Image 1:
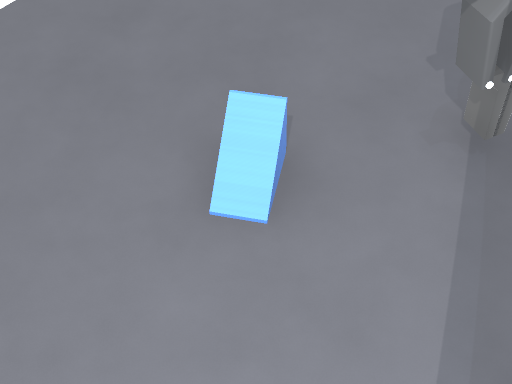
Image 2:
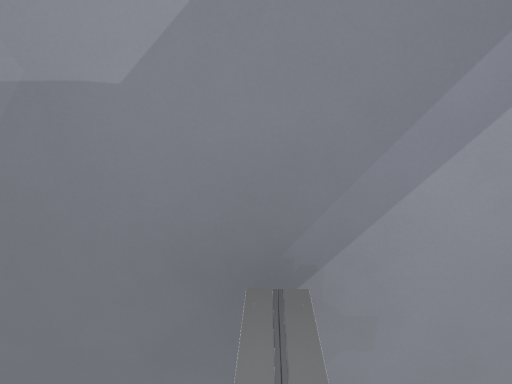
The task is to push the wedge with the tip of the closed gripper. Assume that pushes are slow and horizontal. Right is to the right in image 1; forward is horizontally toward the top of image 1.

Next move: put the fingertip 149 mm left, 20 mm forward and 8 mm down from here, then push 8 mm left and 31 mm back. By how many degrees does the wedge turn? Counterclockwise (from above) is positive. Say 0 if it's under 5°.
23
